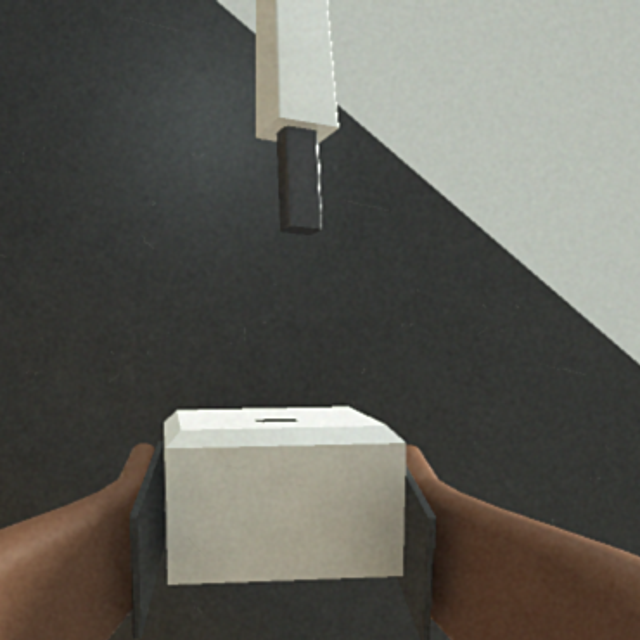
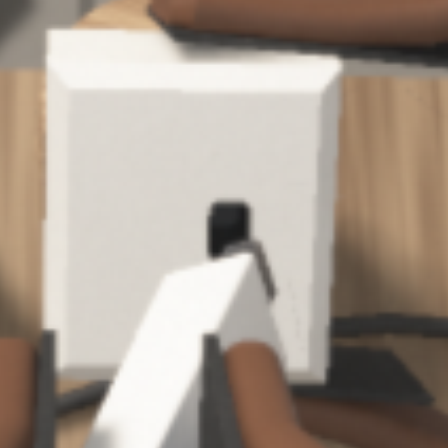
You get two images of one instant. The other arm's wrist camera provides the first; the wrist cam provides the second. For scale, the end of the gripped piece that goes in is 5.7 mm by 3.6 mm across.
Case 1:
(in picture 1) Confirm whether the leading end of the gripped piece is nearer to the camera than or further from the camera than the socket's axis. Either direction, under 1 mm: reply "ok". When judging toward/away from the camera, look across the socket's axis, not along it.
ok

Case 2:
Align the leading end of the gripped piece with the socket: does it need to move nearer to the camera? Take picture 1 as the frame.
Yes

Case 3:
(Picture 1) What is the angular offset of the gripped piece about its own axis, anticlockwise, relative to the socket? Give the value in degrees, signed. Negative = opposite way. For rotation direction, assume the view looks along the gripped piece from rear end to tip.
20

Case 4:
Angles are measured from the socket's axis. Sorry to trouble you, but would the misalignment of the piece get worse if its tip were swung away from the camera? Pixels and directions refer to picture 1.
No

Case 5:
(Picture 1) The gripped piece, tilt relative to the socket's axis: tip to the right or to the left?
Right

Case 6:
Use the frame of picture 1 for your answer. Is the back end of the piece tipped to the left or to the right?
left
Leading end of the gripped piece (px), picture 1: (301, 230)
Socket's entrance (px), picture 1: (276, 420)
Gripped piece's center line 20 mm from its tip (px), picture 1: (295, 101)
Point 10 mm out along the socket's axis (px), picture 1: (276, 353)
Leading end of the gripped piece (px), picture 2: (250, 271)
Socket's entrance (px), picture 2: (229, 231)
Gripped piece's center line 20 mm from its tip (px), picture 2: (217, 339)
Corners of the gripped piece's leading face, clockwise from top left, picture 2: (221, 246), (260, 236), (279, 296), (241, 306)
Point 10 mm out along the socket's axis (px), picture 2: (236, 258)
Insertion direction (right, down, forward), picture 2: [-0.01, -0.29, 0.96]
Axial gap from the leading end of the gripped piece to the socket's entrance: 0.028 m
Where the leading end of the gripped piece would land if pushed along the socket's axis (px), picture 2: (229, 195)
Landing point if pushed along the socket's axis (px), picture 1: (301, 419)

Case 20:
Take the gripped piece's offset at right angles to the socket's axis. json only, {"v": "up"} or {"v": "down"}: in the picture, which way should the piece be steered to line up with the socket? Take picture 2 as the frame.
{"v": "down"}

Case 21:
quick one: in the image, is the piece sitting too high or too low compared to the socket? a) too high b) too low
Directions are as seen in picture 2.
a
